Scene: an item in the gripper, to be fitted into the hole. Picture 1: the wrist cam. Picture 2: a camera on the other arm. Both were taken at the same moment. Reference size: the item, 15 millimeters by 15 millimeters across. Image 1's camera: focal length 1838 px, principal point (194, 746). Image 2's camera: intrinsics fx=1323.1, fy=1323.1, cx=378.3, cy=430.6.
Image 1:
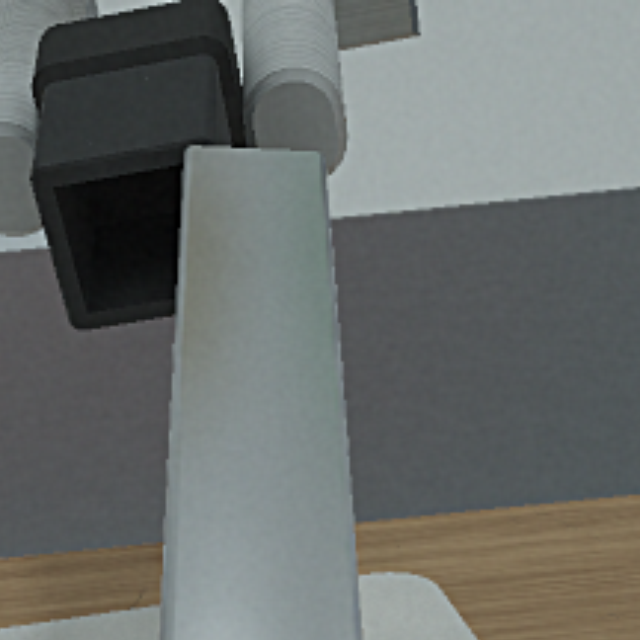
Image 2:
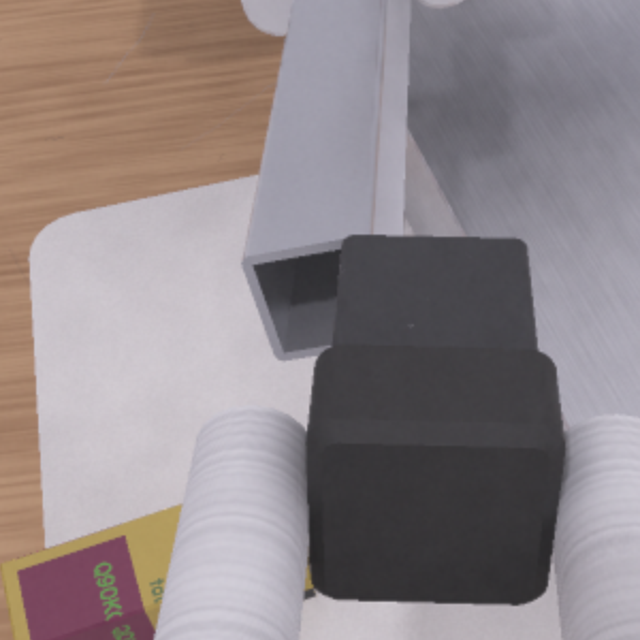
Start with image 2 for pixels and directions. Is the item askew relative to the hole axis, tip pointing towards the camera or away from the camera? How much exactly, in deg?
Away, 1°
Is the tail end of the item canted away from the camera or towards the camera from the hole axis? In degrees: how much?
Towards, 1°
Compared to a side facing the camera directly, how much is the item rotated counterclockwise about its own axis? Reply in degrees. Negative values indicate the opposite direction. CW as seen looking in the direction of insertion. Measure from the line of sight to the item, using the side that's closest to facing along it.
-20
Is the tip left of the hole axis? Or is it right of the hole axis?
Left
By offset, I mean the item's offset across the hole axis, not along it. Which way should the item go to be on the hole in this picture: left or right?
right
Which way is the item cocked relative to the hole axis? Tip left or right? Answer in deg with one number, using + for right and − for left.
0
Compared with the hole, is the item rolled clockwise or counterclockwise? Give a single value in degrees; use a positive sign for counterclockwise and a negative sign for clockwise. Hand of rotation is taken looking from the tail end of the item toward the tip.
-14
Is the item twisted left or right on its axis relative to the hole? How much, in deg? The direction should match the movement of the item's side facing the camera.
Left, 14°
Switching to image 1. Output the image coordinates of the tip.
(250, 215)
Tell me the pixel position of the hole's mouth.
(139, 240)
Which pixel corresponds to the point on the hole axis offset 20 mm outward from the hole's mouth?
(133, 338)
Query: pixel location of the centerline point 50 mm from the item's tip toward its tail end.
(253, 480)
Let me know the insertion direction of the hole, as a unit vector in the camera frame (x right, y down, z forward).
[0.01, -0.69, 0.72]
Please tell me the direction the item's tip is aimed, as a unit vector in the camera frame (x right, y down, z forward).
[0.02, -0.68, 0.74]
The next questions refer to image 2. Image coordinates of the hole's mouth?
(431, 311)
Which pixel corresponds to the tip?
(322, 300)
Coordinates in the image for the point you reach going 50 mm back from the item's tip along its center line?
(344, 93)
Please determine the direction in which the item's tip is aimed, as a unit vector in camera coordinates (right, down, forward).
[-0.03, 0.66, -0.75]
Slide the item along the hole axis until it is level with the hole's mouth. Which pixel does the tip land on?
(321, 302)
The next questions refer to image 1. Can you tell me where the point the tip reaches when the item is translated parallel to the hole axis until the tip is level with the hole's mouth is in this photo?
(250, 213)
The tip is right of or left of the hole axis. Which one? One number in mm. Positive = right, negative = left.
12
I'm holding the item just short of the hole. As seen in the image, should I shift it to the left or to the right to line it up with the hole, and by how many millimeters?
To the left, 12 mm
